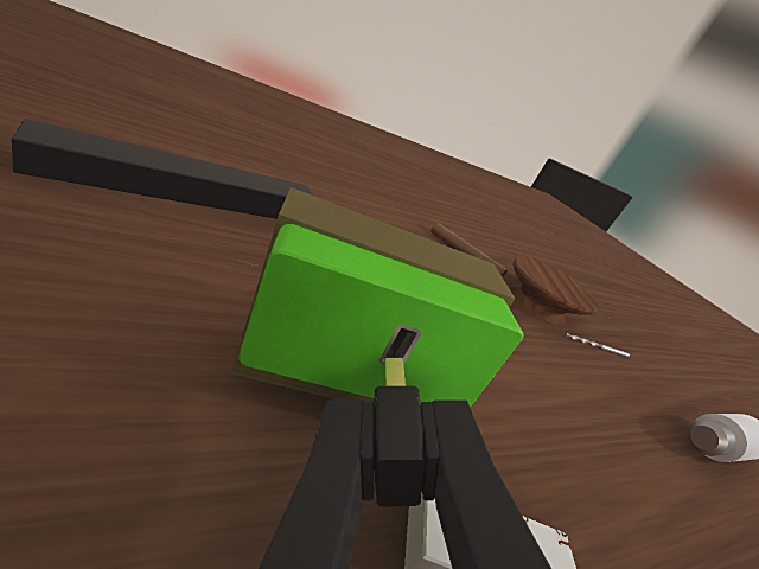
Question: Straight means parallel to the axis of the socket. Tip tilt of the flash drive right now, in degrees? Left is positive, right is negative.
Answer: -3°
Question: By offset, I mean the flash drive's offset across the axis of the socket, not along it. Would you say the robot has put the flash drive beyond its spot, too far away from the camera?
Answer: Yes
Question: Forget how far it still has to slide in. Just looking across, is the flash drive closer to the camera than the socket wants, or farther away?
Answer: farther away
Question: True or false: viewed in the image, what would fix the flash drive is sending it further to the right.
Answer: True
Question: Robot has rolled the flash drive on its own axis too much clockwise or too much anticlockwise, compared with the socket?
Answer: anticlockwise
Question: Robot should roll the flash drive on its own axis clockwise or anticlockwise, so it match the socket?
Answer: clockwise
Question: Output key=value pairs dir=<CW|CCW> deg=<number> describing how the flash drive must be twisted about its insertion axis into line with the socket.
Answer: dir=CW deg=23
